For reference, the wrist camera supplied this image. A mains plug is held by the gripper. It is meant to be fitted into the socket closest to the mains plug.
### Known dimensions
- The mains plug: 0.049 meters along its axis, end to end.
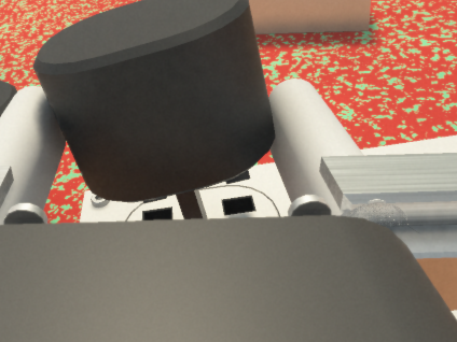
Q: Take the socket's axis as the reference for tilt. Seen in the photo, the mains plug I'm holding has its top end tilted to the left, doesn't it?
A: Yes

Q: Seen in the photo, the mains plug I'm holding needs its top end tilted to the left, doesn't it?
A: No

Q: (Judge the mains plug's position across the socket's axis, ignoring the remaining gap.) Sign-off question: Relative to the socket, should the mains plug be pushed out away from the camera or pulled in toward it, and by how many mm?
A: In toward the camera, 0.6 mm

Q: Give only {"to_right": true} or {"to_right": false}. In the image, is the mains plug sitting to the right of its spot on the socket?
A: {"to_right": true}

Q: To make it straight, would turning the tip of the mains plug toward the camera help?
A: No

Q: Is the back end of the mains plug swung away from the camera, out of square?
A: Yes

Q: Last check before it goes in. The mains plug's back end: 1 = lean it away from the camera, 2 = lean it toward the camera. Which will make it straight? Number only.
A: 2
